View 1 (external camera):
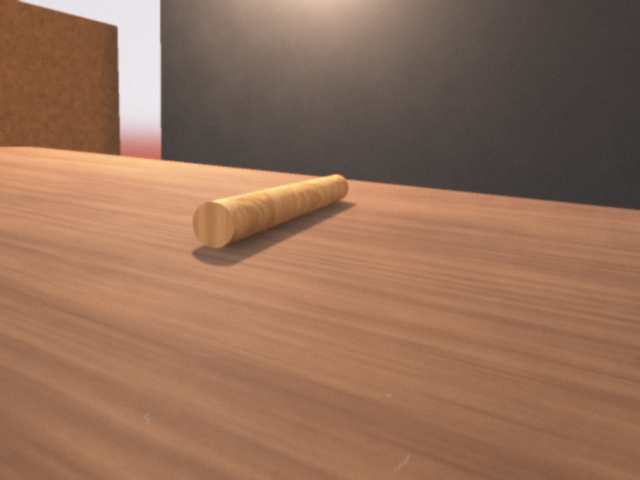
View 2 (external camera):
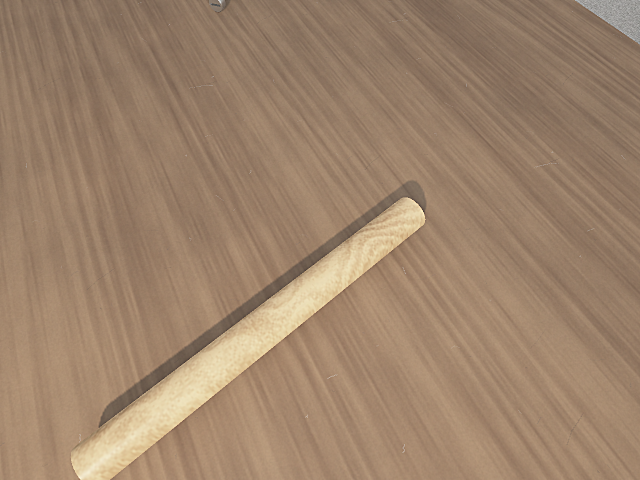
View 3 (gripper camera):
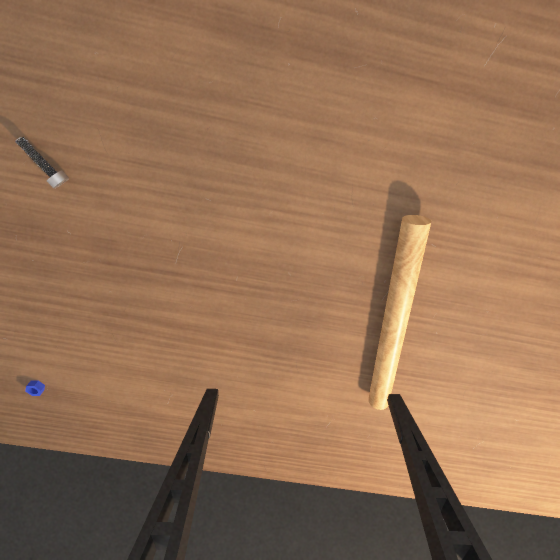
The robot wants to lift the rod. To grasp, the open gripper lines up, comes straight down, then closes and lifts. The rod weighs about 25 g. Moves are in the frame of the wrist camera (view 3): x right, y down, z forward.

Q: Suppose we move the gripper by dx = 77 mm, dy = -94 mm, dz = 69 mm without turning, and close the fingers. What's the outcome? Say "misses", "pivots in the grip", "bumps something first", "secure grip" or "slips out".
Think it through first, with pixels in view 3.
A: Open fingertips: (361, 206) and (477, 209)
Their height above the table: 9 mm
Way in: clear.
Between the pads: nothing. They close 5 mm to the side of it.
Answer: misses

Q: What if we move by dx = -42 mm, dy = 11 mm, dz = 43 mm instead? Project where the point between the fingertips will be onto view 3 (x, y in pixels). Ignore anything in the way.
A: (220, 389)

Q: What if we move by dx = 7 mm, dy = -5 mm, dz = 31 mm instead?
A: (312, 365)

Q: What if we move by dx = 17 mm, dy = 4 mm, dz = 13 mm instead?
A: (337, 394)

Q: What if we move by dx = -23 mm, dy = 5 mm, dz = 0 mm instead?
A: (248, 405)
